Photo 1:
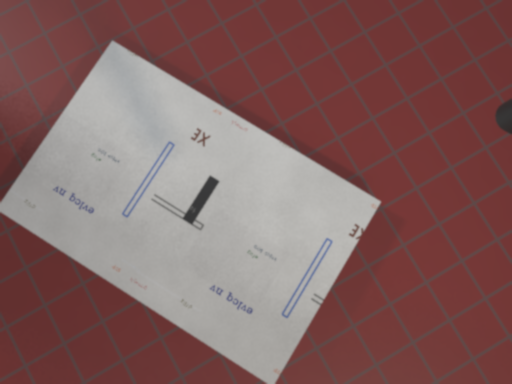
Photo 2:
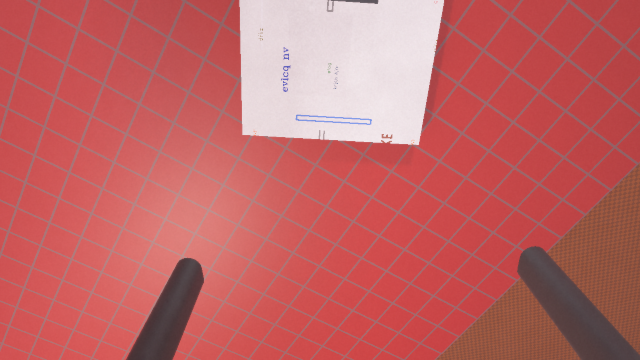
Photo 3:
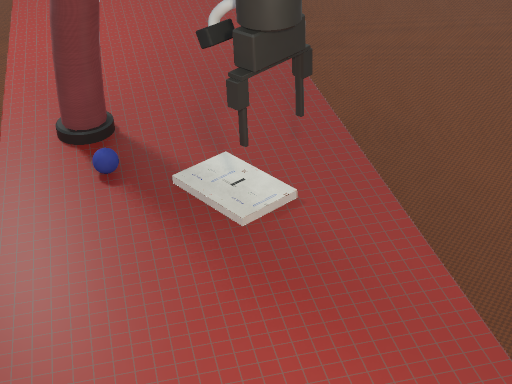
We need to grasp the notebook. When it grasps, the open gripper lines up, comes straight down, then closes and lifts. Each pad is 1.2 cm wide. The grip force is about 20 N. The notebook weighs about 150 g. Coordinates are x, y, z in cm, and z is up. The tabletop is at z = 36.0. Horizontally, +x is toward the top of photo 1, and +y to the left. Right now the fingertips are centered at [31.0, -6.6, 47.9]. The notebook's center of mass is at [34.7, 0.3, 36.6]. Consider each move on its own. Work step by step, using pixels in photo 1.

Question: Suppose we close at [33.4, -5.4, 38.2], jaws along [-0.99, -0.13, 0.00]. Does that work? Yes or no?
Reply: Open fingertips: [299, 128] and [332, 341]
Their height above the table: 2.2 cm
Way in: clear.
Between the pads: nothing. They close 0.9 cm short of it.
Answer: No

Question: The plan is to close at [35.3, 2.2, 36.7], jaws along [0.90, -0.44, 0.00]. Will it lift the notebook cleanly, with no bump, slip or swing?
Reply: Open fingertips: [104, 283] and [196, 107]
Their height above the table: 0.7 cm
Way in: a finger hits the notebook at [190, 91].
Answer: No.
